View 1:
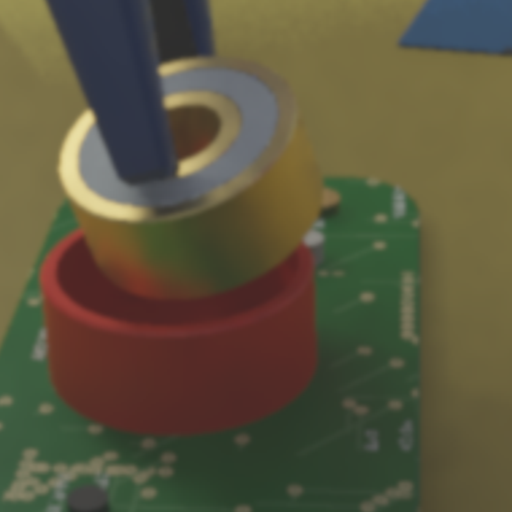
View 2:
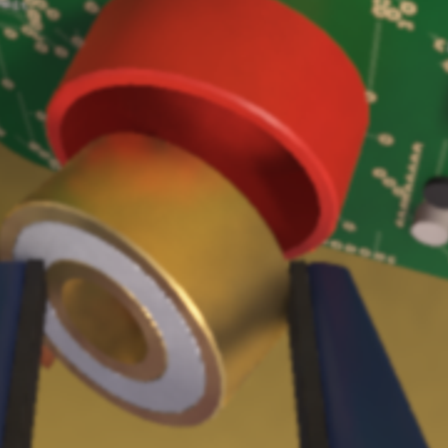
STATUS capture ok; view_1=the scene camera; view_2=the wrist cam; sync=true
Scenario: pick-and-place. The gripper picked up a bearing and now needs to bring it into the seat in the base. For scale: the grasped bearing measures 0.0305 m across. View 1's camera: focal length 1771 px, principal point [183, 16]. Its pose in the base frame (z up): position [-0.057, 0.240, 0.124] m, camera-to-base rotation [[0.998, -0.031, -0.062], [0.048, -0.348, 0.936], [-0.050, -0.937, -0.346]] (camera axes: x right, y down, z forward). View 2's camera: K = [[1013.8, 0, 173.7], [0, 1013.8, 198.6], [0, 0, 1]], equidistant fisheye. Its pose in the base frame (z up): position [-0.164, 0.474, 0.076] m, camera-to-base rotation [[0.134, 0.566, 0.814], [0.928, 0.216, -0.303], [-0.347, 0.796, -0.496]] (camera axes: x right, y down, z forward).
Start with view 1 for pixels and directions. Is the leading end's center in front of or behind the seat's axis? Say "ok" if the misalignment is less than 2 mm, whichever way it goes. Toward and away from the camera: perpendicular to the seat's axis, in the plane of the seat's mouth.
ok
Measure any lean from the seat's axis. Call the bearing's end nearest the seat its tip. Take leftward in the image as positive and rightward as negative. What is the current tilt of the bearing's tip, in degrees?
-14°
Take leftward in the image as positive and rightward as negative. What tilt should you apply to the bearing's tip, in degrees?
14°
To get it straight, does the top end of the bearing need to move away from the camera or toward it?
Away
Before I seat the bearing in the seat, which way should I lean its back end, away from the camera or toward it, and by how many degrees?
Away from the camera, by 14 degrees.
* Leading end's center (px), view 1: [206, 211]
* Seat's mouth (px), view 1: [177, 263]
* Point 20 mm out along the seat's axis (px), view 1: [168, 119]
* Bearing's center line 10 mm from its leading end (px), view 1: [183, 152]
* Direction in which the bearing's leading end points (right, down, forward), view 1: [0.29, 0.79, 0.54]
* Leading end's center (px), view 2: [176, 249]
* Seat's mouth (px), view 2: [186, 178]
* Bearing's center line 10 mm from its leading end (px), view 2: [121, 304]
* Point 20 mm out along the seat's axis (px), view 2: [120, 331]
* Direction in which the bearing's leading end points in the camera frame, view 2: [0.59, -0.56, 0.58]
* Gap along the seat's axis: 6.9 mm
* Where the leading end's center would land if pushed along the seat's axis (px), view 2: [197, 200]
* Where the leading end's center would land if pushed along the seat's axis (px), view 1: [209, 260]
